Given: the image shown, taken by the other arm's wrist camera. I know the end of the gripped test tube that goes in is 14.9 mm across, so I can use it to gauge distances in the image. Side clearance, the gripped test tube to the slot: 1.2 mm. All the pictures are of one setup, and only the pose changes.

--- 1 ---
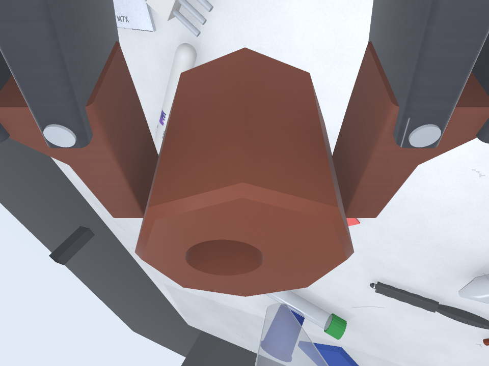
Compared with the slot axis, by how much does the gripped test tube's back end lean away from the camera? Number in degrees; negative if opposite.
1
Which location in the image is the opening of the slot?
(224, 259)
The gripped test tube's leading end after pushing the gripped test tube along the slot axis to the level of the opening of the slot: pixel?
(273, 251)

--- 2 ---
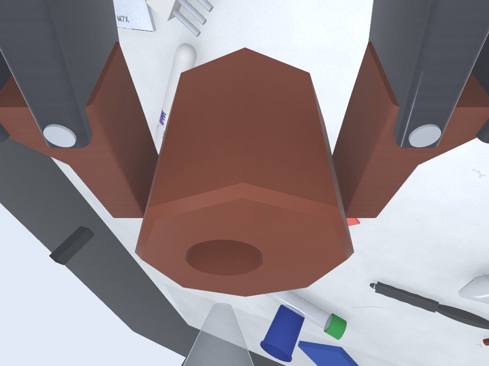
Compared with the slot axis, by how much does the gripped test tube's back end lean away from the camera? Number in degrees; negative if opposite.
0
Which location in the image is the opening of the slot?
(224, 259)
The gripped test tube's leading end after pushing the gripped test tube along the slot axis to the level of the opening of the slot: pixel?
(224, 259)

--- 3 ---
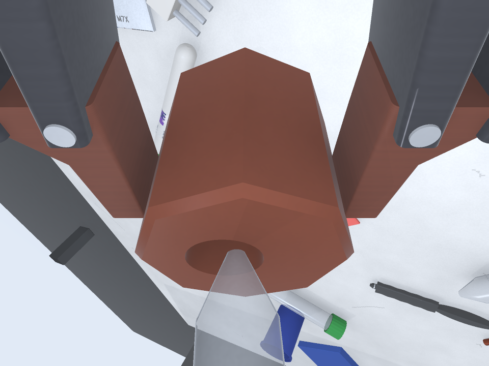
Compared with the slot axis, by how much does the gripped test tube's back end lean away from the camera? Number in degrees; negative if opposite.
-2
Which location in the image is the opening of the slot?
(224, 259)
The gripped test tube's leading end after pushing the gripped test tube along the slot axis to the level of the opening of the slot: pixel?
(236, 248)

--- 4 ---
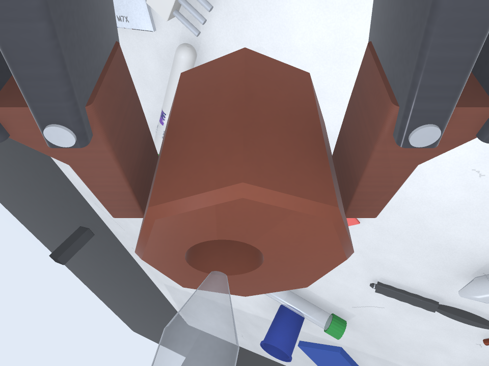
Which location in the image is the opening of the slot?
(224, 259)
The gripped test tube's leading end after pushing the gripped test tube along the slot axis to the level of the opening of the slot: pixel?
(219, 263)

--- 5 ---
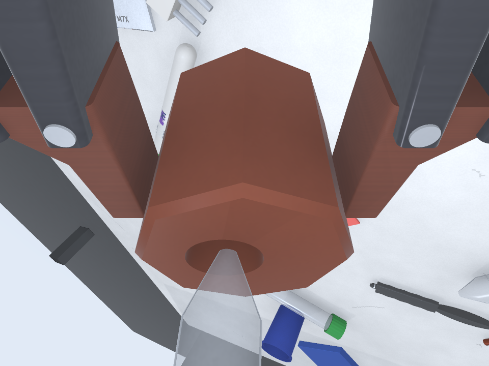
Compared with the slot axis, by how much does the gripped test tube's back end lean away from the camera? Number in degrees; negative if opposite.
4
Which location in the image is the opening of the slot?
(224, 259)
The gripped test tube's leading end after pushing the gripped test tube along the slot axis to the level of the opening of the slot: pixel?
(227, 251)

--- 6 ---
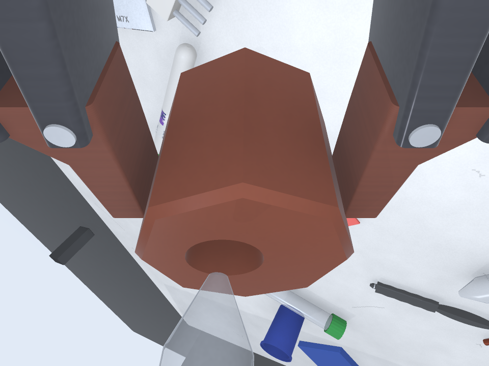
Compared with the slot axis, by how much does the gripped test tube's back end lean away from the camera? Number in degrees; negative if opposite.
-3
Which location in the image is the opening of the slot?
(224, 259)
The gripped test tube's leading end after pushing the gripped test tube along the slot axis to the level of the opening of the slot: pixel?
(220, 246)

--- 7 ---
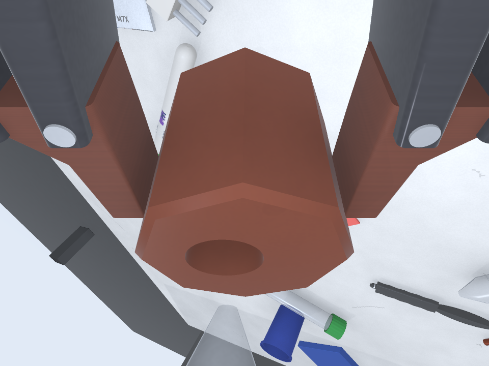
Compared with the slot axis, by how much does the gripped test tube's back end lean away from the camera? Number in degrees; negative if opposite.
0
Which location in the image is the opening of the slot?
(224, 259)
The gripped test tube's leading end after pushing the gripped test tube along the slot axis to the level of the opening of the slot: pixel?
(229, 256)

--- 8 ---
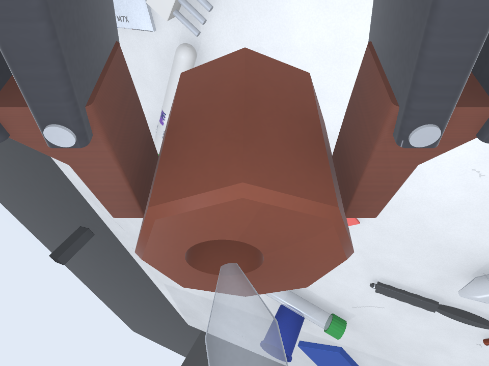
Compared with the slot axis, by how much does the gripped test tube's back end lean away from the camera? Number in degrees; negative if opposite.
9
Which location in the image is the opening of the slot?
(224, 259)
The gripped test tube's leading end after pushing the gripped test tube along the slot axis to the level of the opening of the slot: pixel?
(229, 262)
